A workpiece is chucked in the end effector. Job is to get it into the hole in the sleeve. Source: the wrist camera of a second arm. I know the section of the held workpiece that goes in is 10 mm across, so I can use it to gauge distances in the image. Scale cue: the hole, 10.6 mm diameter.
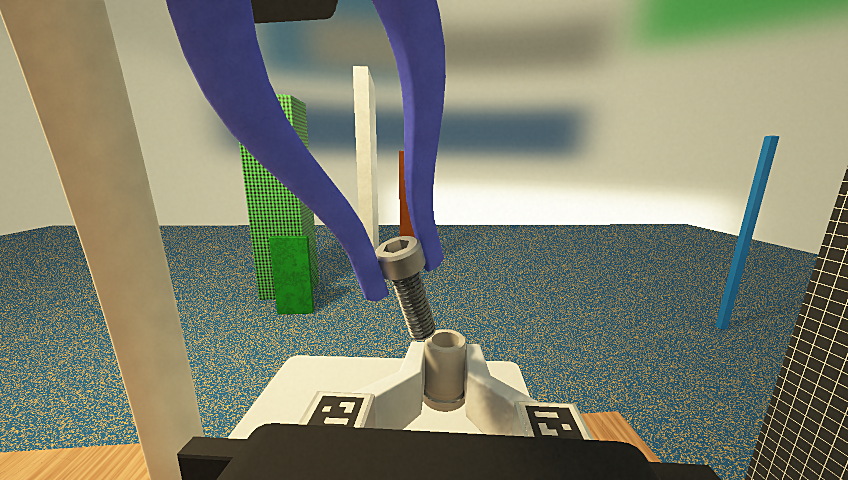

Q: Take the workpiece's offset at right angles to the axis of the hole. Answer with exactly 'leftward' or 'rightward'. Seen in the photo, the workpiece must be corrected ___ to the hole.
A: rightward
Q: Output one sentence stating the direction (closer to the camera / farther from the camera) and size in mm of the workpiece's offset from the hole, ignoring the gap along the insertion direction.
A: The workpiece is 3.5 mm closer to the camera.
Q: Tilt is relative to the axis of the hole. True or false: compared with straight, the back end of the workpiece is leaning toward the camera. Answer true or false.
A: true
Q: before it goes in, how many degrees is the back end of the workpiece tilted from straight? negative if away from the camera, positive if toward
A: +11.3°
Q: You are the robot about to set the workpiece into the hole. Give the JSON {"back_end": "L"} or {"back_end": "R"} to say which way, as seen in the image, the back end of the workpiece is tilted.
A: {"back_end": "L"}
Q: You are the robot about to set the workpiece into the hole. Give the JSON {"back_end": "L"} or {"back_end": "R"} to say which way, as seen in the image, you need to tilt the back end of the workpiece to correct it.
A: {"back_end": "R"}
